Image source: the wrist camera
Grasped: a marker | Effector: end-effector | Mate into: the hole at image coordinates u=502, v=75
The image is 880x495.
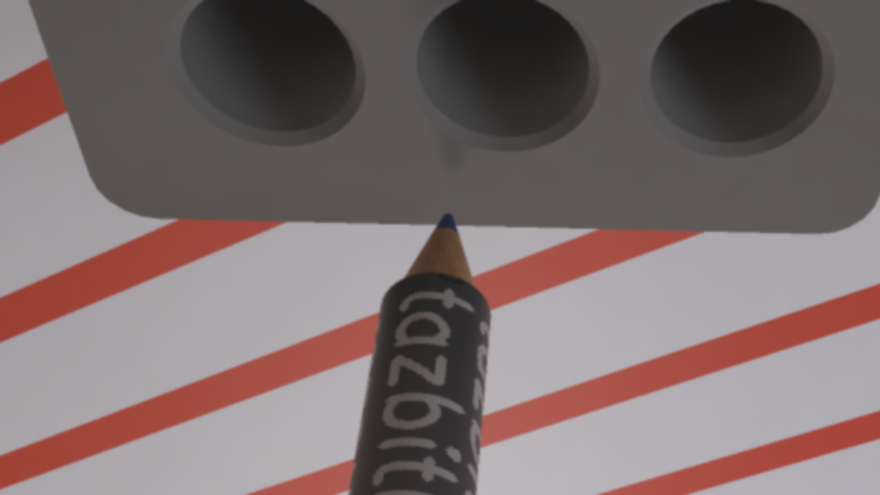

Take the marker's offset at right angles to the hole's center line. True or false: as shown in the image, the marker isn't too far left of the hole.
False
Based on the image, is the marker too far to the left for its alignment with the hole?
Yes
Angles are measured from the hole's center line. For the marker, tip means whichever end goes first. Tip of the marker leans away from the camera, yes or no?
Yes
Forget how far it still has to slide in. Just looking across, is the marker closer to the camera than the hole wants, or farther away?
farther away
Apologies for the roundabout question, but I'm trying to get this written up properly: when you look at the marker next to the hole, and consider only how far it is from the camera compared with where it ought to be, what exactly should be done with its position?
Move it closer to the camera
